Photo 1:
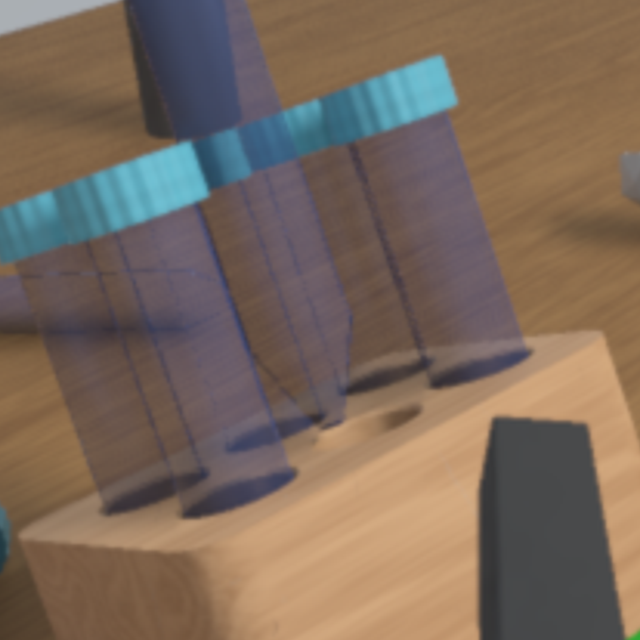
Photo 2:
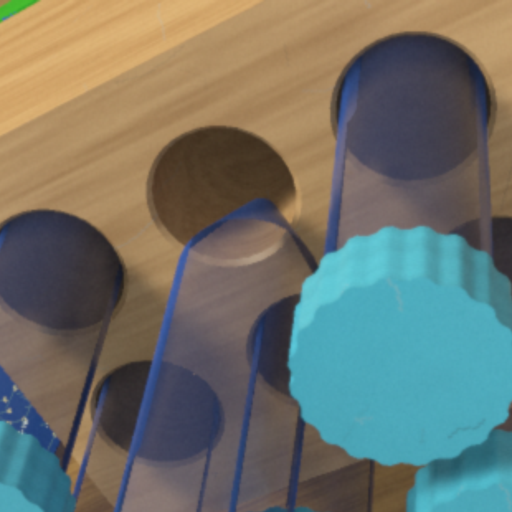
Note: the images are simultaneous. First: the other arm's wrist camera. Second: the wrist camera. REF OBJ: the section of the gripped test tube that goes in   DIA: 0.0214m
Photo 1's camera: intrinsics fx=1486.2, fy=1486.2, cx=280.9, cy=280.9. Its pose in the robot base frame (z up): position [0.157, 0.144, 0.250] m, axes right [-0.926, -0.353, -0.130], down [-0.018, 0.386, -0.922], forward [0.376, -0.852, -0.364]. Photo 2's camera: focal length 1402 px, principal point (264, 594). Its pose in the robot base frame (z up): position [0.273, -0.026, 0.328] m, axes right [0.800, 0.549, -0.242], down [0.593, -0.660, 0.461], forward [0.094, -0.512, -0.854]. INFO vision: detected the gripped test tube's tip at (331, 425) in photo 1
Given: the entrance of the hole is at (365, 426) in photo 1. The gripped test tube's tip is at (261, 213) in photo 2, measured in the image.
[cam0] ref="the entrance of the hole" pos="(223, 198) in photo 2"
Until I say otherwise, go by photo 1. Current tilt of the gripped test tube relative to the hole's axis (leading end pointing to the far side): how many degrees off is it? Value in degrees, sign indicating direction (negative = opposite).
0

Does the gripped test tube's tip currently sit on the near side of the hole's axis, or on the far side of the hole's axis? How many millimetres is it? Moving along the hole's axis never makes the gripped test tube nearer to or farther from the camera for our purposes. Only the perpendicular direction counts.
Far side, 0.2 mm

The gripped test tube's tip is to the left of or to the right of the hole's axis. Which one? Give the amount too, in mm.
Left, 6.3 mm

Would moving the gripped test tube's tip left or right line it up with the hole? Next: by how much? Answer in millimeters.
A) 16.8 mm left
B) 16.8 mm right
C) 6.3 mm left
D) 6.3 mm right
D
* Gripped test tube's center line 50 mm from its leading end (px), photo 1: (249, 185)
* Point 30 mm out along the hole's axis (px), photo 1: (315, 283)
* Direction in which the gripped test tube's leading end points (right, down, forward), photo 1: [0.32, 0.94, 0.09]
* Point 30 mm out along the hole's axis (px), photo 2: (200, 308)
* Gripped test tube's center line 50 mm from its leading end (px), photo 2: (223, 417)
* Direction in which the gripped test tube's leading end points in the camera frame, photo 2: [0.10, -0.72, 0.69]
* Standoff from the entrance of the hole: 2.4 mm
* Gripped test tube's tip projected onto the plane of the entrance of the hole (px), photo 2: (263, 205)
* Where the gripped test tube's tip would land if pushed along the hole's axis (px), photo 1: (335, 436)
